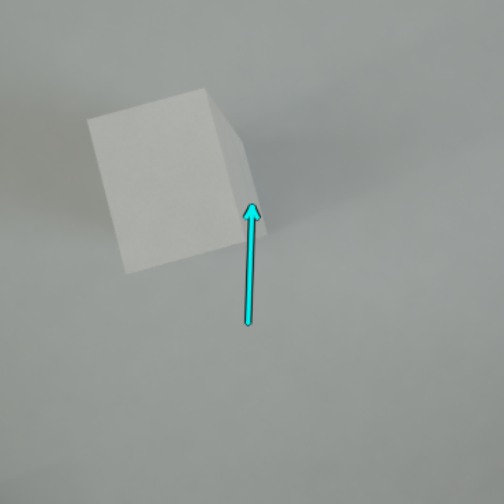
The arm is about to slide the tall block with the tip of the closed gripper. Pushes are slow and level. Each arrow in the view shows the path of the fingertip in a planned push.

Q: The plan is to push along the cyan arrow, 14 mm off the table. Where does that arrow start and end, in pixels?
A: From [248, 323] to [252, 206]

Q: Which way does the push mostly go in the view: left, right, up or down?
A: up

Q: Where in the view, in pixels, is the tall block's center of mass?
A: [199, 191]

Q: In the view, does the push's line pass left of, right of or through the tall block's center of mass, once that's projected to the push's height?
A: Right of it

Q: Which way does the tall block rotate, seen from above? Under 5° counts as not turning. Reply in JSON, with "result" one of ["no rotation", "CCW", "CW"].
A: {"result": "CCW"}
